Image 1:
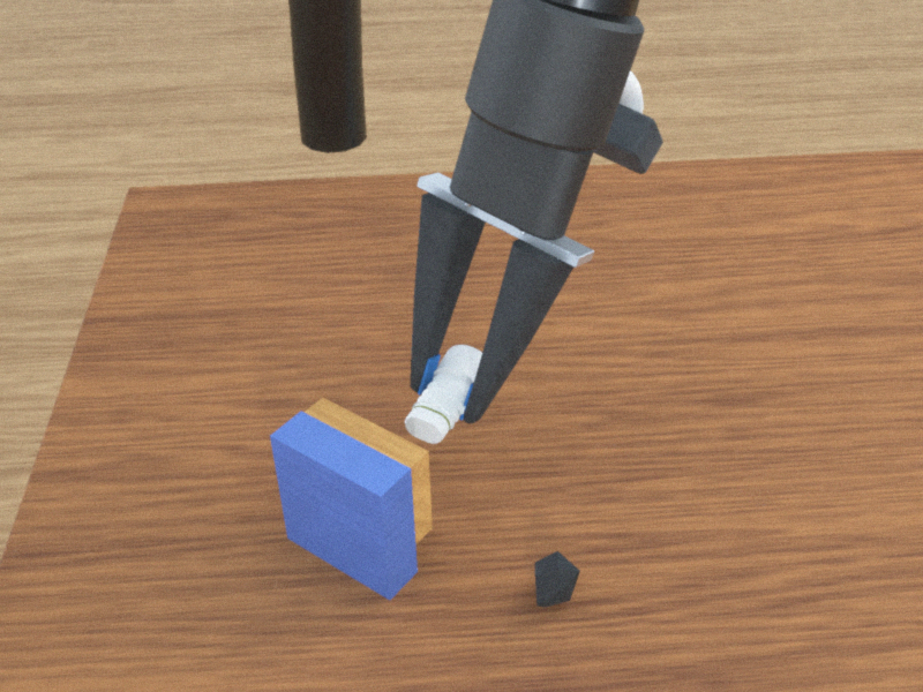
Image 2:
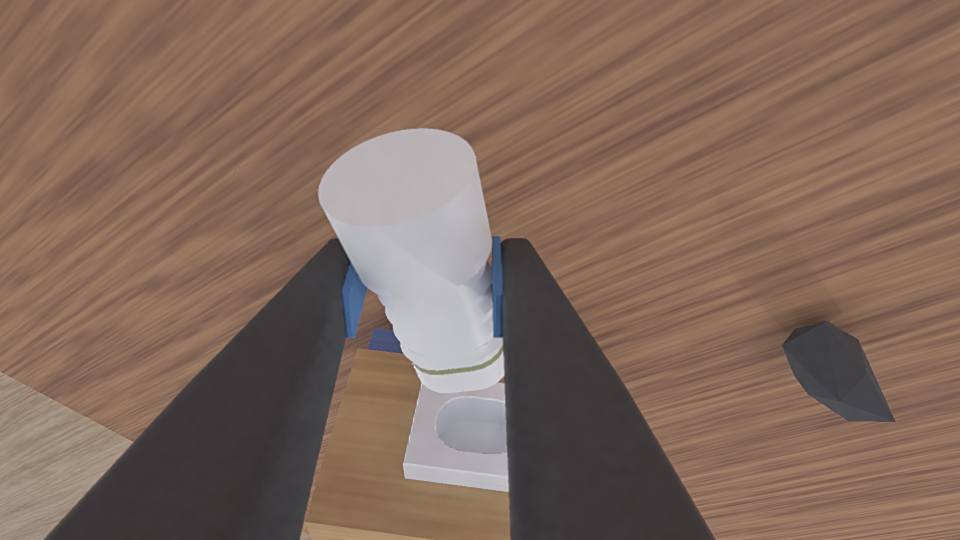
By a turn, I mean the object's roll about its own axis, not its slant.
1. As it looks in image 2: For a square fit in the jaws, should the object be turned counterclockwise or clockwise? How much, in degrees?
counterclockwise, 0.2 deg
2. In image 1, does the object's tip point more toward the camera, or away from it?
toward
